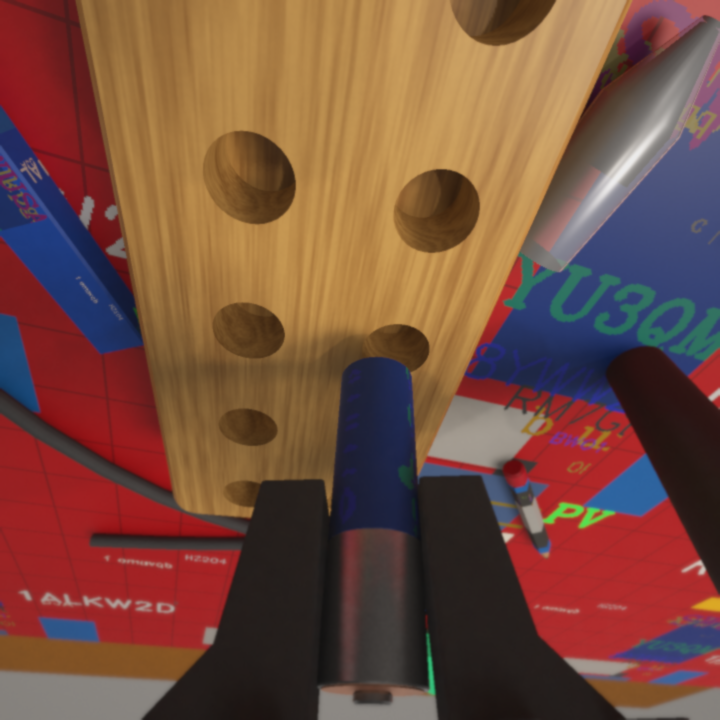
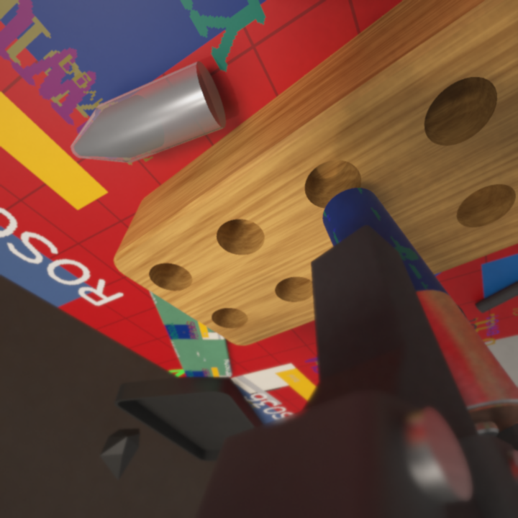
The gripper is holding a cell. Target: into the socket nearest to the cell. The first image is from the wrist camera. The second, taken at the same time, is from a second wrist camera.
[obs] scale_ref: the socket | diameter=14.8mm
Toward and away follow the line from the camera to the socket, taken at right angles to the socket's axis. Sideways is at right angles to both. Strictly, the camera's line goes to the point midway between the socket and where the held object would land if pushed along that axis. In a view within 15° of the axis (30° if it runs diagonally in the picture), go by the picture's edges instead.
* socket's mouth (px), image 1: [395, 351]
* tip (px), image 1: [376, 378]
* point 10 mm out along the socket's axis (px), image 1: [399, 383]
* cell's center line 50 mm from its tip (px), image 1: [372, 691]
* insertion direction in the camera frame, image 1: [-0.02, -0.65, 0.76]
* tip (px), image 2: [350, 212]
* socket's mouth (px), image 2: [332, 185]
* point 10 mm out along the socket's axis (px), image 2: [339, 208]
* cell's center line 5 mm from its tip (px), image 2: [356, 224]
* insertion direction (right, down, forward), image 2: [0.00, -0.70, 0.71]
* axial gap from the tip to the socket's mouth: 8.0 mm
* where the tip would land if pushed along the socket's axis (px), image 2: [344, 194]
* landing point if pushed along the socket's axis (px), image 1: [375, 353]

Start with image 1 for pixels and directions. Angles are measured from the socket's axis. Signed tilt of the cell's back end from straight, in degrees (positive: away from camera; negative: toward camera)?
+7°

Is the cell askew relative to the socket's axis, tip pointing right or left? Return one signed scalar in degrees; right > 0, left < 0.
3

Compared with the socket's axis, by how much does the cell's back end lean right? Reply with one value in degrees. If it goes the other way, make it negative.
-3

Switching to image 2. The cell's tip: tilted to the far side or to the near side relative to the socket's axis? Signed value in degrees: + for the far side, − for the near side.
1
